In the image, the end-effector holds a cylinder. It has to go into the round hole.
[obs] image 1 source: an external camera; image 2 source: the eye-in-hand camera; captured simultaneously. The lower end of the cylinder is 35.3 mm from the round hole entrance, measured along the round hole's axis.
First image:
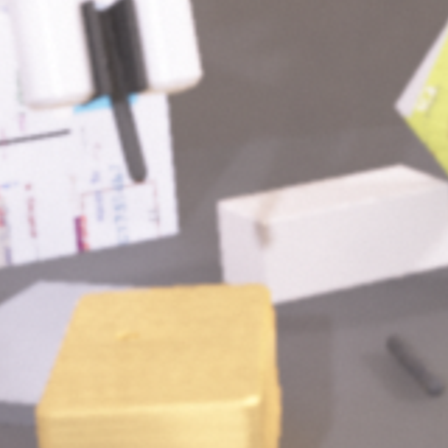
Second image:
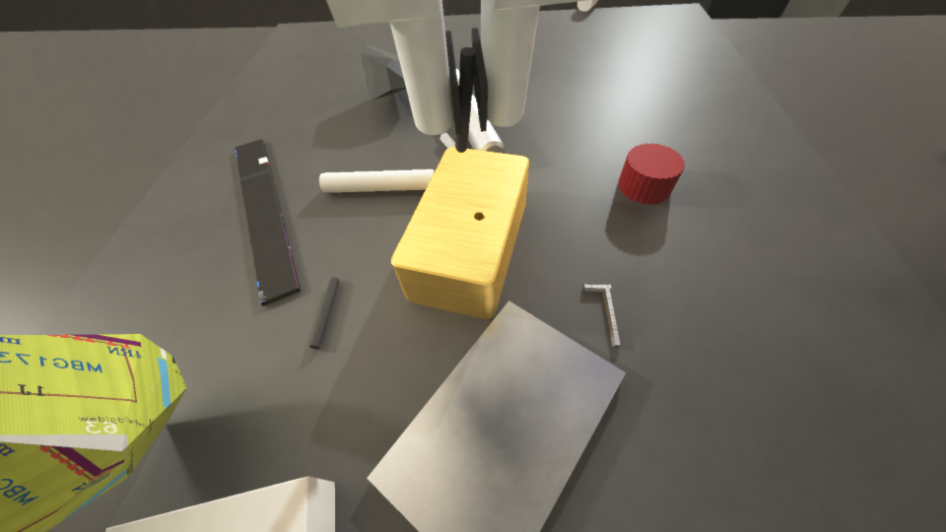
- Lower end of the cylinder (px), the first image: [140, 183]
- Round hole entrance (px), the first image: [128, 335]
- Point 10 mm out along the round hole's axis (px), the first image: [124, 293]
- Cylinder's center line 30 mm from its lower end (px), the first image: [106, 49]
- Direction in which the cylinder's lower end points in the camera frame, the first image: [0.22, 0.92, 0.31]
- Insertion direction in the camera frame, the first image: [0.07, 0.93, 0.36]
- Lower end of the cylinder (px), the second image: [461, 151]
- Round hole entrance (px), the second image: [479, 216]
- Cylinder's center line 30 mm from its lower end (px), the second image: [466, 78]
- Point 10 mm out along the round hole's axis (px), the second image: [478, 200]
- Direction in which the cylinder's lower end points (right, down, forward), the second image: [-0.09, 0.51, 0.86]
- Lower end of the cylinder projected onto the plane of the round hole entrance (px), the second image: [467, 213]
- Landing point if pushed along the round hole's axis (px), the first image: [154, 334]

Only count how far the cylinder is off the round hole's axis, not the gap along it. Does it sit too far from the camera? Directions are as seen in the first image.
No.

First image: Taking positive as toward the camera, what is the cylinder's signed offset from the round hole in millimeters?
+1.2 mm

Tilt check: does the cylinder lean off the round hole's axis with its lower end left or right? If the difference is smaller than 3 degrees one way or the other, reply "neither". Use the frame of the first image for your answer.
Right

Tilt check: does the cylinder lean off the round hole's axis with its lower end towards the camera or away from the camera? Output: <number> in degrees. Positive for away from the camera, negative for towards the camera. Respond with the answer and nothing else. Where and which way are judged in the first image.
-3

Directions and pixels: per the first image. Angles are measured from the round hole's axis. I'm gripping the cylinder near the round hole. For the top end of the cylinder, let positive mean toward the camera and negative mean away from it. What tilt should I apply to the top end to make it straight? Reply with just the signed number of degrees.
3

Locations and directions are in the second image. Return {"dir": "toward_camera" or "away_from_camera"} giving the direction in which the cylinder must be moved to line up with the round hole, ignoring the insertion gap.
{"dir": "toward_camera"}
